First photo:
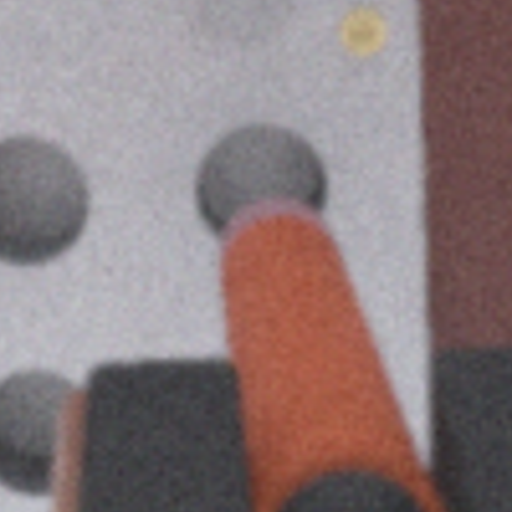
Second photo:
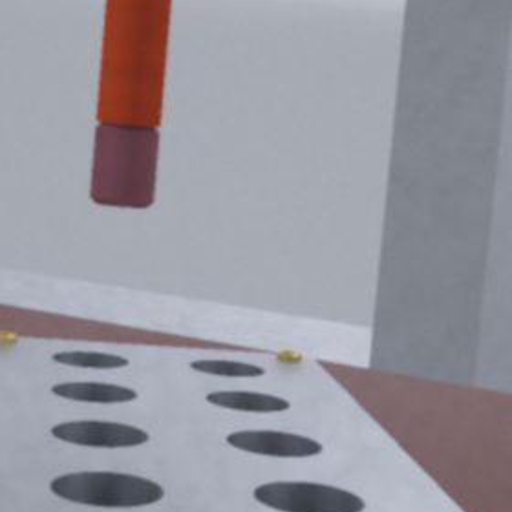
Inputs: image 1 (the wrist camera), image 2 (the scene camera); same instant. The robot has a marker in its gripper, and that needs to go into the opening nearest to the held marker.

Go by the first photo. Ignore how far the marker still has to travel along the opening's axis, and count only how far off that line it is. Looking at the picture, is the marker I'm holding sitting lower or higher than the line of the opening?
lower
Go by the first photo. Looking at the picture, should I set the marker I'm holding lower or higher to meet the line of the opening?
higher
